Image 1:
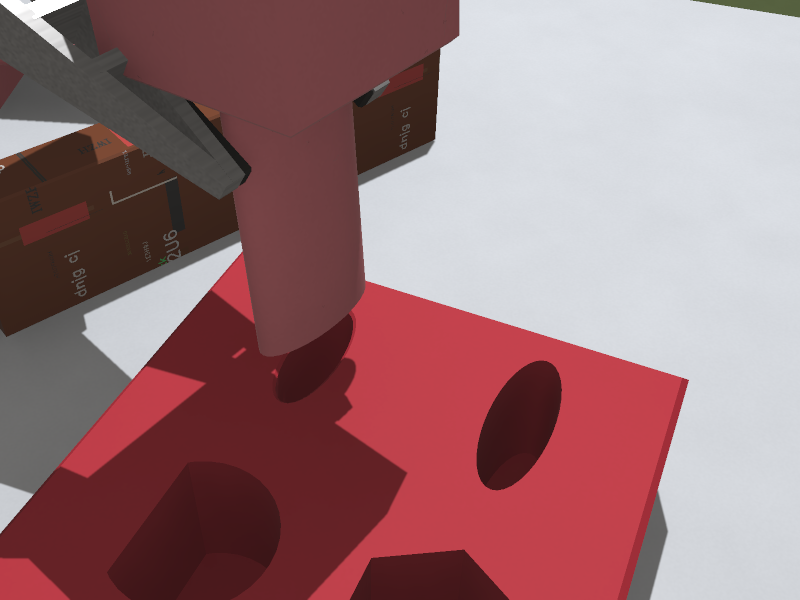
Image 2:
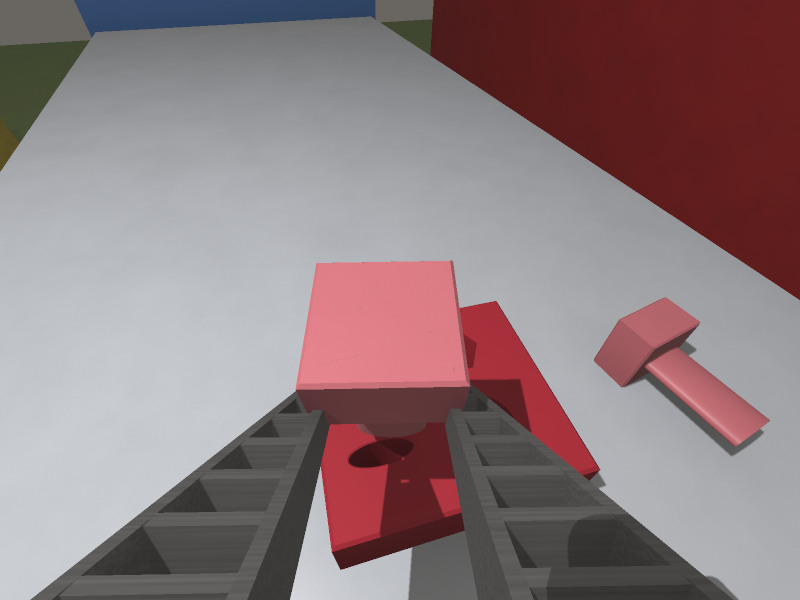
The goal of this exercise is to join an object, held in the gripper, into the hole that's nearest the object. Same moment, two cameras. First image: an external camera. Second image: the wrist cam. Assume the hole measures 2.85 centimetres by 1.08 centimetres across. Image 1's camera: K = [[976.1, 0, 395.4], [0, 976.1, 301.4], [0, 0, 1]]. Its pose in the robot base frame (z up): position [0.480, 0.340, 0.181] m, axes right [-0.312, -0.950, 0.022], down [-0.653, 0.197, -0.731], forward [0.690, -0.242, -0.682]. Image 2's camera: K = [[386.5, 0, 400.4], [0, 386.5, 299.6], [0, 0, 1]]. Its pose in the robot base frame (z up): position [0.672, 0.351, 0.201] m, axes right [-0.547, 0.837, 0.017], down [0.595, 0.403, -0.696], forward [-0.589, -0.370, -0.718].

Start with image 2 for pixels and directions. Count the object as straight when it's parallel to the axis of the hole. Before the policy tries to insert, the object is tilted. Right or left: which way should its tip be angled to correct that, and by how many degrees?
Left, 2 degrees
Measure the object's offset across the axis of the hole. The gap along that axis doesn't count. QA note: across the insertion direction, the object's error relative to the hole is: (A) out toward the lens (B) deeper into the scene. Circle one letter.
B
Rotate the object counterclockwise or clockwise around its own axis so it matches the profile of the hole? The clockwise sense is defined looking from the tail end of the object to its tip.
counterclockwise
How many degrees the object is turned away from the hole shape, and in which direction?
14° clockwise
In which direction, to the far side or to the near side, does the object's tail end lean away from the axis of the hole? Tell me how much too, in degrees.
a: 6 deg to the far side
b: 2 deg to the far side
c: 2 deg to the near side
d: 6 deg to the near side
d
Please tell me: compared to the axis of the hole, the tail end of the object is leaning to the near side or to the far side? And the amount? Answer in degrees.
near side, 6 deg
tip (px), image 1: (314, 314)
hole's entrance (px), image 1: (315, 352)
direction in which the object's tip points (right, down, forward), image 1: [0.04, 0.78, 0.62]
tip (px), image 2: (391, 424)
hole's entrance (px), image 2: (381, 452)
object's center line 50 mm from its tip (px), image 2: (387, 364)
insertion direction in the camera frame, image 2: [-0.02, 0.70, 0.72]
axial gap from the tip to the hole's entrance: 16.9 mm
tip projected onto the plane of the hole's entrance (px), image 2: (391, 442)
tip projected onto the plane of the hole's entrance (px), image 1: (317, 375)
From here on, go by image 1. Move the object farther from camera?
Yes
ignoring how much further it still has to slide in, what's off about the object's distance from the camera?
it's too close
